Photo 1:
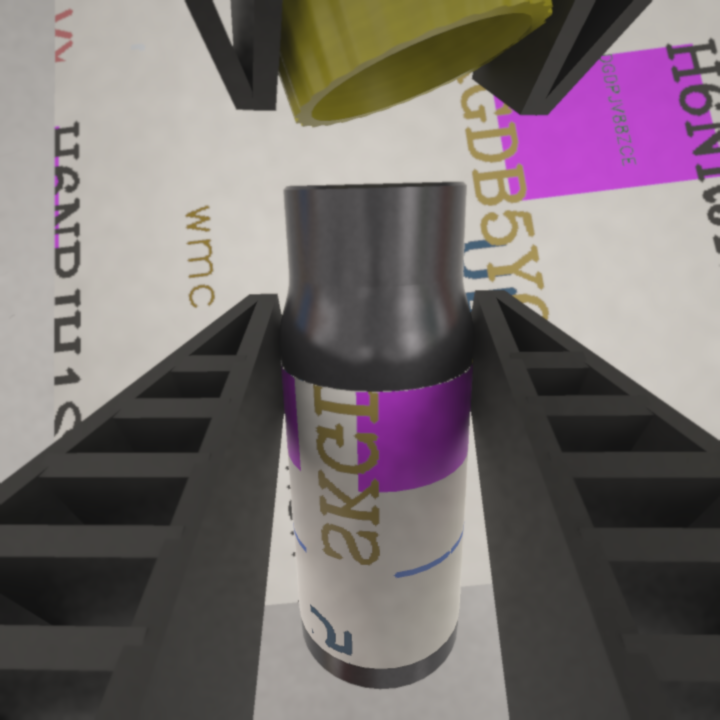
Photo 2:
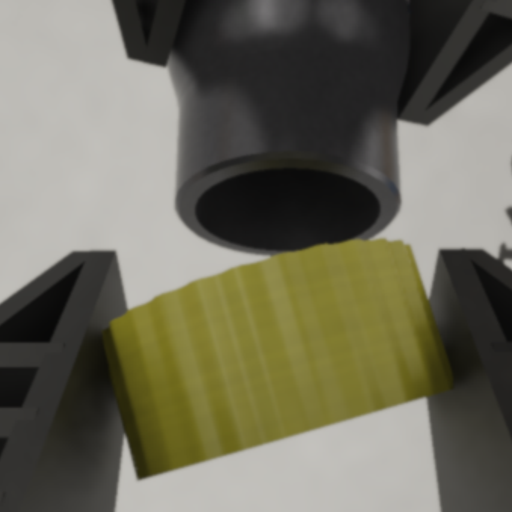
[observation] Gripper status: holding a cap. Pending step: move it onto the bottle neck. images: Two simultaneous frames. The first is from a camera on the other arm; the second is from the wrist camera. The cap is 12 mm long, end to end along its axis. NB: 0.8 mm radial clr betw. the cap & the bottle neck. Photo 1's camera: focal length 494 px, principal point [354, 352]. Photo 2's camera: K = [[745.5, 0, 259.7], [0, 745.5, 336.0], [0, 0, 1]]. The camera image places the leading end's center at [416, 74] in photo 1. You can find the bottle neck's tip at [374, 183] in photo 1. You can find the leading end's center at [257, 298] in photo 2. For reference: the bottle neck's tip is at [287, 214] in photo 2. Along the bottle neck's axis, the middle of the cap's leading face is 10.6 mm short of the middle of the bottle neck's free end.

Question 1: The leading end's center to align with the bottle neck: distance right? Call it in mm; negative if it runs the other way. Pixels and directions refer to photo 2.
2.7
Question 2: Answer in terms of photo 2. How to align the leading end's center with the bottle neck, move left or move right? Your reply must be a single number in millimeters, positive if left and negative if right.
-2.7
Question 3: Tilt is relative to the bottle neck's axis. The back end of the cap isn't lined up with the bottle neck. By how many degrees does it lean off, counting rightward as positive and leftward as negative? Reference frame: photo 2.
+16°
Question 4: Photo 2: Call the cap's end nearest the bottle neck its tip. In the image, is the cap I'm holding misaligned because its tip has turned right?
No
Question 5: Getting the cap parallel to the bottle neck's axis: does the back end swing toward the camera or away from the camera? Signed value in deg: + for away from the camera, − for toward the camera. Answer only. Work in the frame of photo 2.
-9
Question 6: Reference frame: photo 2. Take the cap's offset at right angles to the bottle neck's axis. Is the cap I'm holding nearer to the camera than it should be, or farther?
It's nearer than it should be.
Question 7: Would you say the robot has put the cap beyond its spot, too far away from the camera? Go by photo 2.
No
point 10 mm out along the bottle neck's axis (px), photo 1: [373, 90]
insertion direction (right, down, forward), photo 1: [0.02, 0.95, 0.32]
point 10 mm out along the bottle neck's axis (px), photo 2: [287, 312]
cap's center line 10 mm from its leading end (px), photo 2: [290, 411]
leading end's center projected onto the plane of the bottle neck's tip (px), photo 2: [258, 186]
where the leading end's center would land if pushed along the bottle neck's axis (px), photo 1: [414, 182]
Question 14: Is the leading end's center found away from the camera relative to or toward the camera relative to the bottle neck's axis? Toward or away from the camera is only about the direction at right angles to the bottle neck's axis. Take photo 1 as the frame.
toward
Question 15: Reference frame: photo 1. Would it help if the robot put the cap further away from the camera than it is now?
Yes
